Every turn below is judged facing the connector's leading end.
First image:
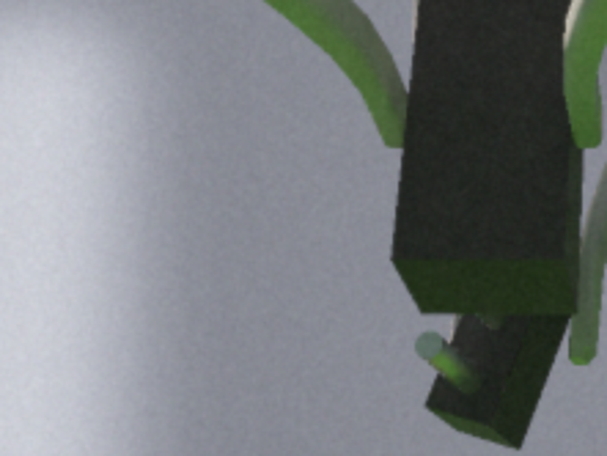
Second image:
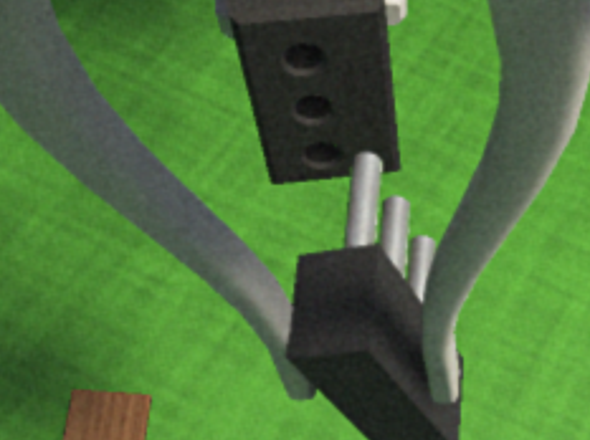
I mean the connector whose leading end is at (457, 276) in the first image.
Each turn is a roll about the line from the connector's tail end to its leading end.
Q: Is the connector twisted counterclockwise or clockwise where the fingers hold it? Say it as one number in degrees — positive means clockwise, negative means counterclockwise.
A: 16
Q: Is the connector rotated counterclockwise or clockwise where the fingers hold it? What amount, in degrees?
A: 16 degrees clockwise
